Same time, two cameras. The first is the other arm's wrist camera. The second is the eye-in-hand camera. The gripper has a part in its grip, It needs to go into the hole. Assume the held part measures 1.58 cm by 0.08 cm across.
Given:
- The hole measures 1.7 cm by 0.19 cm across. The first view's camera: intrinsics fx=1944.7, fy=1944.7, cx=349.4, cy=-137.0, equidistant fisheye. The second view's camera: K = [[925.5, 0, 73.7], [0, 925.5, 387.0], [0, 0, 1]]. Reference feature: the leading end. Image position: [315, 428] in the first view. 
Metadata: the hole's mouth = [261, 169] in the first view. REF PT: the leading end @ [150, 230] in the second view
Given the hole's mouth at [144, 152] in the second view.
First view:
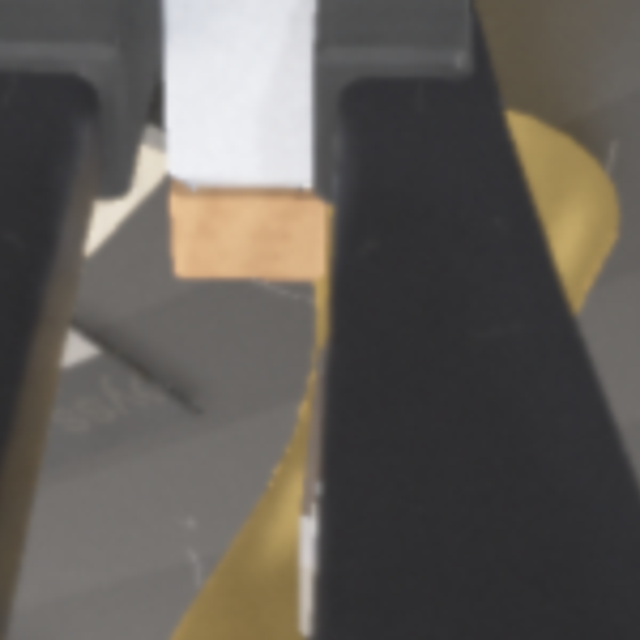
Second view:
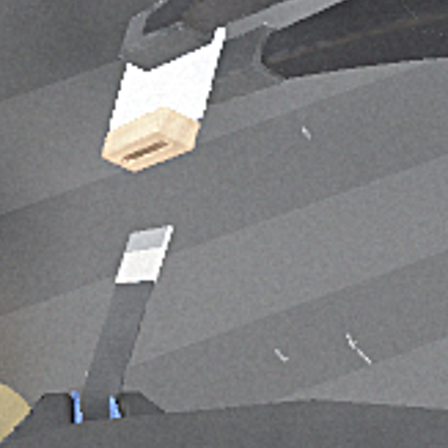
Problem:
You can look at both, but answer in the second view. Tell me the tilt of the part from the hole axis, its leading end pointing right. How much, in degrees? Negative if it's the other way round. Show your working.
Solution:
Leading end at [150, 230]
30 mm back along its center line: [102, 386]
If it were straight, that would be at [106, 386]
The difference has a component of 3.7 px left
At about 5.5 px/mm, that's 3.7 / 5.5 = 0.7 mm
Its tail end leans asin(0.7 / 30) = 1° that way, so its leading end points right
Final answer: 1
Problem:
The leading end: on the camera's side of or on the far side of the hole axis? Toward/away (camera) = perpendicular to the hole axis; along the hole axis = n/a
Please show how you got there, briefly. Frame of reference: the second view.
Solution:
The second view: leading end at [150, 230], hole at [144, 152]
The first view: leading end at [315, 428], hole at [261, 169]
Let g be the gap along the axis, d the offset away from the second view's camera, and s the offset to the right in the second view
s ≈ 5.1 mm
In the second view it looks 13.0 mm out along the axis: 0.94 g + 0.34 d - 0.01 s = 13.0
In the first view it looks 15.8 mm out along the axis: 0.86 g - 0.44 d + 0.24 s = 15.8
Solving: g = 15.2 mm, d = -3.5 mm
Final answer: Camera's side
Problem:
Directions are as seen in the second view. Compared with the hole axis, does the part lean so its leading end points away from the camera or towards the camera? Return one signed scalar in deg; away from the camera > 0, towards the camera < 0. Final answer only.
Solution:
-2
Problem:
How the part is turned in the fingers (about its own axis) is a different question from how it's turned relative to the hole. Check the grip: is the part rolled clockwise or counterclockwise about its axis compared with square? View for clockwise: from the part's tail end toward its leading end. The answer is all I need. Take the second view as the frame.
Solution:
Clockwise
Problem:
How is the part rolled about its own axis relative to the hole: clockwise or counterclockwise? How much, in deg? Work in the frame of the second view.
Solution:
2° counterclockwise
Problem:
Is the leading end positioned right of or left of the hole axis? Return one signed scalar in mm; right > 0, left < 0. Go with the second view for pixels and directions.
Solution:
5.1
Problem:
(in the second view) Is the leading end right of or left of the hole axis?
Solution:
Right
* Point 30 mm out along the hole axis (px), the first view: [271, 552]
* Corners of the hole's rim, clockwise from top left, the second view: [120, 159], [162, 141], [171, 145], [128, 163]
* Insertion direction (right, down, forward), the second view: [0.28, -0.96, 0.08]
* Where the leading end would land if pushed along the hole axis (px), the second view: [172, 154]
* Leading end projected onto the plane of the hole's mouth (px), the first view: [313, 217]
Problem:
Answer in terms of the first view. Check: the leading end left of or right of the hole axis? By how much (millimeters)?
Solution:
3.0 mm right
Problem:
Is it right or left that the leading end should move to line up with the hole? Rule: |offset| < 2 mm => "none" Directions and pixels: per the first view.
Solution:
Left
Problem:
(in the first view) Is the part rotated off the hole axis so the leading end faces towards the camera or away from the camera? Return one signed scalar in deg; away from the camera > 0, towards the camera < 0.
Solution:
-3
